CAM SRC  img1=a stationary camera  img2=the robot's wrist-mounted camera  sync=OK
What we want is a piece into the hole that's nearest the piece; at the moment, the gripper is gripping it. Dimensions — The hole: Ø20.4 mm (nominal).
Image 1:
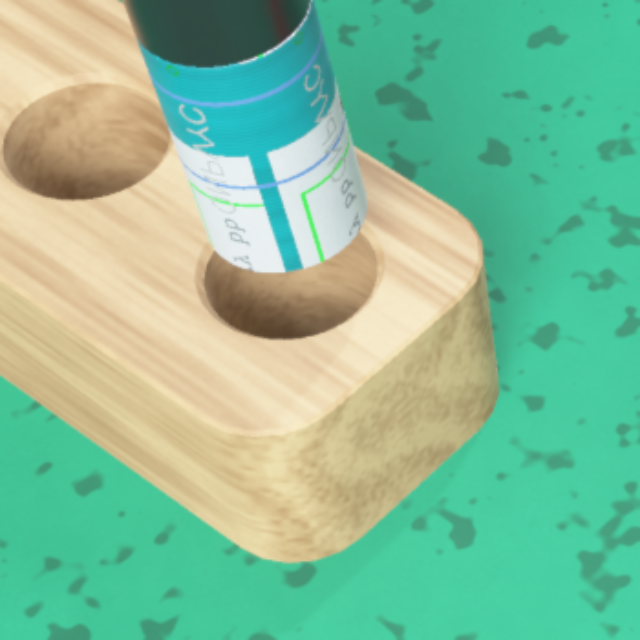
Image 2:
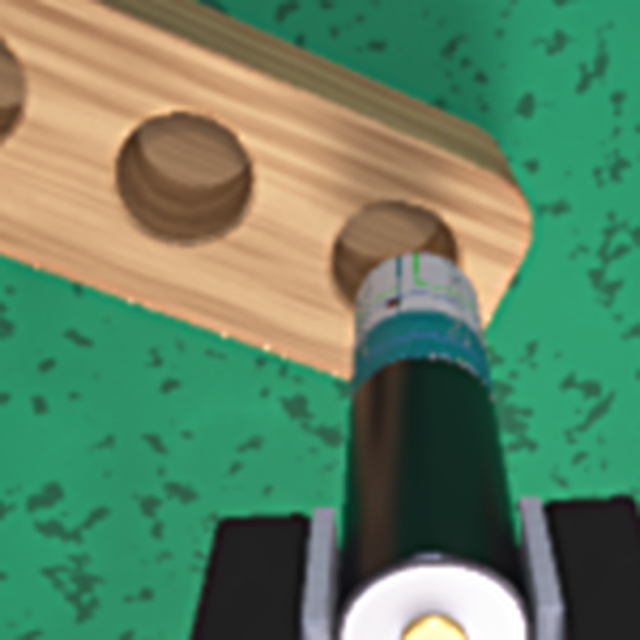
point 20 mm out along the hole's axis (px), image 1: x=261, y=143
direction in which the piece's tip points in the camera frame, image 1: [0.05, 0.55, 0.83]
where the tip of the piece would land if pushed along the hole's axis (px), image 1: x=303, y=285

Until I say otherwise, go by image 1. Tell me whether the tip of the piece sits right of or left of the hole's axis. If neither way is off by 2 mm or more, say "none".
none

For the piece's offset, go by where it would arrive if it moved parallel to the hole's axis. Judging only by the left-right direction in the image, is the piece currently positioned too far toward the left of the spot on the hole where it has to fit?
No
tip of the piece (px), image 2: x=417, y=308
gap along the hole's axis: 11.5 mm
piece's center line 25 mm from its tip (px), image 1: x=232, y=40
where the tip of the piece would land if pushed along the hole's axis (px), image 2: x=410, y=274
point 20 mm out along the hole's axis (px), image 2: x=406, y=323
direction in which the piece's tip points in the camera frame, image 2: [-0.03, -0.38, 0.92]
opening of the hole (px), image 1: x=290, y=268
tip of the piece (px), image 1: x=287, y=215

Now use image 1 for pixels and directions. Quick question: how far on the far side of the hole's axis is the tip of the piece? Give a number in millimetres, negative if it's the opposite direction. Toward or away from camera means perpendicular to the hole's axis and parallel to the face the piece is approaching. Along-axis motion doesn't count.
-3.0

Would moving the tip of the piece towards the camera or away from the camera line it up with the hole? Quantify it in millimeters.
away, 3.0 mm

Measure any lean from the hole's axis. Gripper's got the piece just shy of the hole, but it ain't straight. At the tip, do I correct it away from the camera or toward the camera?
Away

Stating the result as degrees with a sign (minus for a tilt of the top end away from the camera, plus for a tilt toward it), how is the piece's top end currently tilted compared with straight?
-2°
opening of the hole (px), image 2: x=395, y=263

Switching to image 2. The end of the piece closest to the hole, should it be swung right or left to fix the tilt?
It should be swung left.

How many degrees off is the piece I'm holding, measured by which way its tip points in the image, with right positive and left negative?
4°
